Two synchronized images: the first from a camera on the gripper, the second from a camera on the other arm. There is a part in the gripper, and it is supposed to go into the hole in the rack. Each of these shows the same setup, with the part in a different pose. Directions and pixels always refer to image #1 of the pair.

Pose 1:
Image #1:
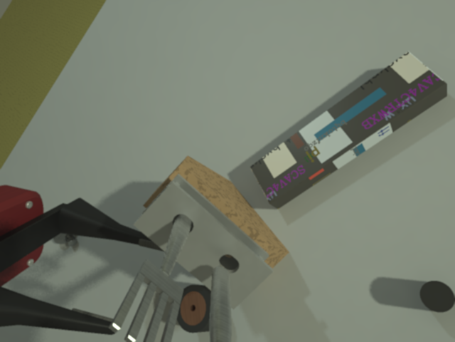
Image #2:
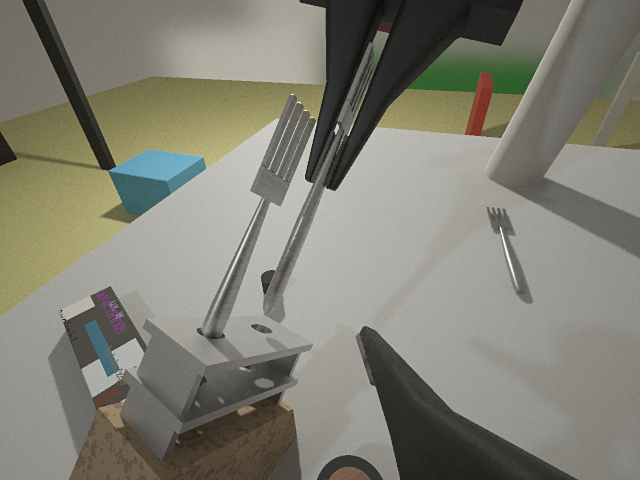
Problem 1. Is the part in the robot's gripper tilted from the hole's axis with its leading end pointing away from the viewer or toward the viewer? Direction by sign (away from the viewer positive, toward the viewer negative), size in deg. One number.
0
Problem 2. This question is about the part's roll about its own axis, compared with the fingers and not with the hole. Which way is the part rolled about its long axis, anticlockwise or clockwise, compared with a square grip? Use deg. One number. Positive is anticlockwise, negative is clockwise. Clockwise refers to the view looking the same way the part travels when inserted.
0
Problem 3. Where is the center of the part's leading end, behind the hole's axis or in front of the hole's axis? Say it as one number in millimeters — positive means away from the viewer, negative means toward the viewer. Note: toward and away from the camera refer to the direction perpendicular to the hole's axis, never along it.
-1.6
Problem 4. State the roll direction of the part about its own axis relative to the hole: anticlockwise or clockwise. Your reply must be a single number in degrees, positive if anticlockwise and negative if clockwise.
15
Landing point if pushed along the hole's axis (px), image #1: (221, 261)
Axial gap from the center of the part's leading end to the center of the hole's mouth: 10.0 mm

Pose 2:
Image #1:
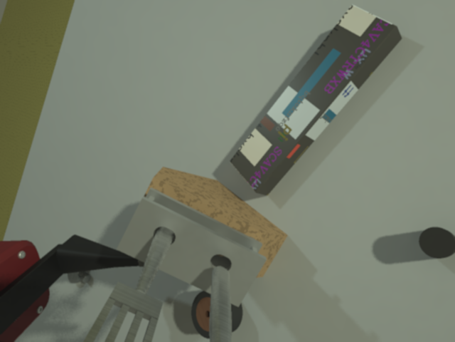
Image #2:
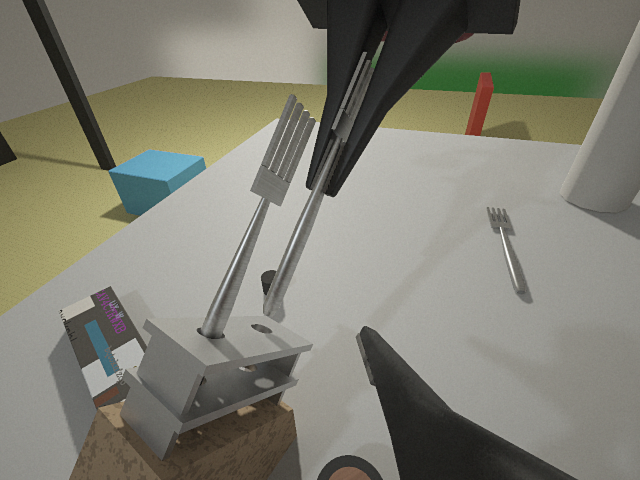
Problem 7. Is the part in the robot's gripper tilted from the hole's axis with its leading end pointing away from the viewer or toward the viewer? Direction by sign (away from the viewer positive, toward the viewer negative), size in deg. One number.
0
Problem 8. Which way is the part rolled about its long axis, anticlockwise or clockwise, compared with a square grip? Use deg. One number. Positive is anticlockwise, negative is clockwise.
0
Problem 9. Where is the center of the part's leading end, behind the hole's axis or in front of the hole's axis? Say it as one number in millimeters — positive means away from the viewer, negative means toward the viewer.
0.0
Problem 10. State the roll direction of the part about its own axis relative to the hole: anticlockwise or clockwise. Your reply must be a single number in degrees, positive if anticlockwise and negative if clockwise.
0
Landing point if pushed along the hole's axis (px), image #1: (220, 263)
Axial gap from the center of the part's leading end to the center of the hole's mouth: 7.3 mm

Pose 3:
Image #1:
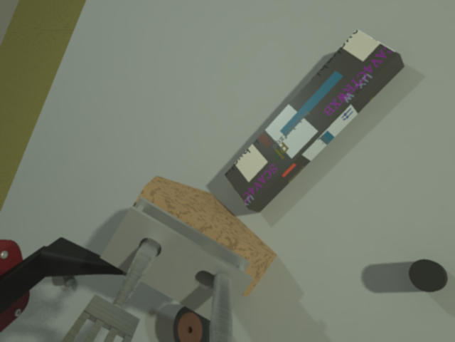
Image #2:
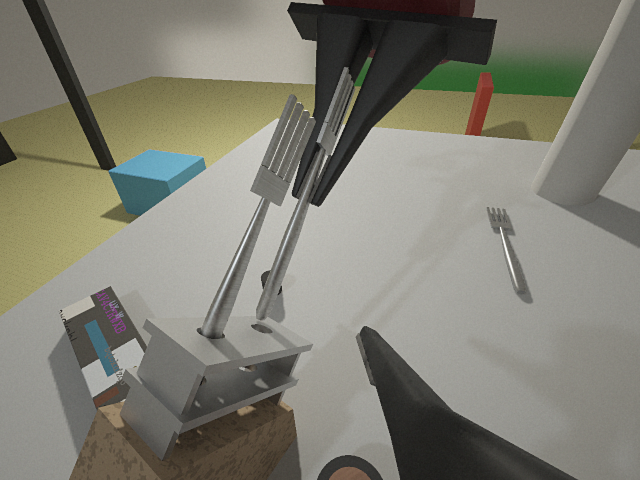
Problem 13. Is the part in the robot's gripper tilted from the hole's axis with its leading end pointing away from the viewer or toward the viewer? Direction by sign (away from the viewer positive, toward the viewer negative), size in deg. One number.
2
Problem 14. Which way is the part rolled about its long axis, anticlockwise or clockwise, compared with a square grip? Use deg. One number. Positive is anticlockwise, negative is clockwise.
5
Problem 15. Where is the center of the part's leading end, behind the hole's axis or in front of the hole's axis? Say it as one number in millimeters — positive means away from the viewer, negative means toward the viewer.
-2.9
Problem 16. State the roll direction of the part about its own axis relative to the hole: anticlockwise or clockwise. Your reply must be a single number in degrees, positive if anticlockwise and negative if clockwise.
9
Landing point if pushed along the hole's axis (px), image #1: (222, 275)
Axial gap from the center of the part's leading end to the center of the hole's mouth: 1.7 mm

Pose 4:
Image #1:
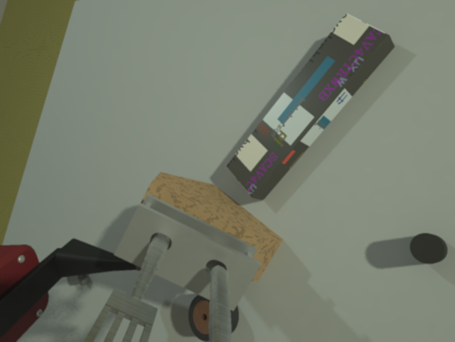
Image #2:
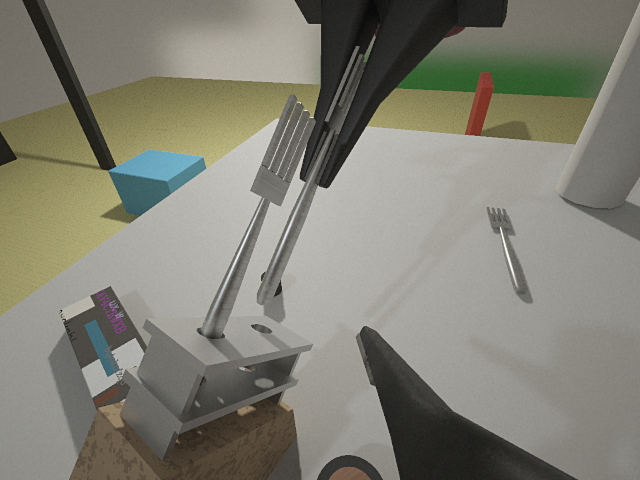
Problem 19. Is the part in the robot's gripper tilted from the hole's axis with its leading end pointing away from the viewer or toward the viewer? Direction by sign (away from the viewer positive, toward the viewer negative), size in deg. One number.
0
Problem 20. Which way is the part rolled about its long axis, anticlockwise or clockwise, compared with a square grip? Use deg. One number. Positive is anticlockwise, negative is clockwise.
0
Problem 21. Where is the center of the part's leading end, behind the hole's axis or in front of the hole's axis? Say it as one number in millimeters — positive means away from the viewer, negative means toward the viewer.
-4.9
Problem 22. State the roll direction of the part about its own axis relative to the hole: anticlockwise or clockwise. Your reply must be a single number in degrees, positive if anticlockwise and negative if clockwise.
0
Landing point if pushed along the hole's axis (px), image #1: (219, 260)
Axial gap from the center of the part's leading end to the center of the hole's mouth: 10.4 mm

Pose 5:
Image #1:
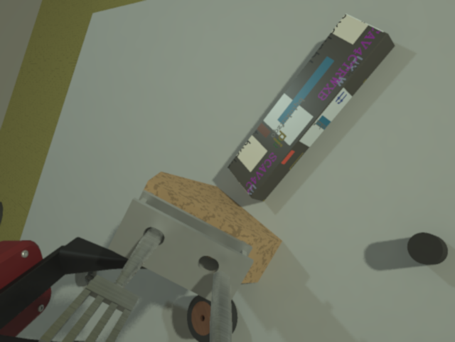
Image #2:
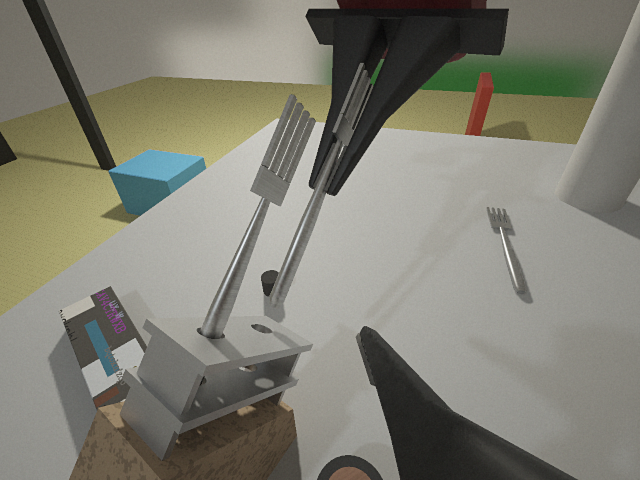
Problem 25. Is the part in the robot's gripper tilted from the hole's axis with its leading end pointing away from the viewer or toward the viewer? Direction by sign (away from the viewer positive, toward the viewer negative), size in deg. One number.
1
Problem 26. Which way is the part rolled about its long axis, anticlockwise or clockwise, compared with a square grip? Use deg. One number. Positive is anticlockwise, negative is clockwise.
0
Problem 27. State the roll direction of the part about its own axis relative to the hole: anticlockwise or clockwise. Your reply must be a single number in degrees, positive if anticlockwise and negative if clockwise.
0
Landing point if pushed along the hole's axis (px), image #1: (222, 266)
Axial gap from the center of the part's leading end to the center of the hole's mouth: 10.1 mm
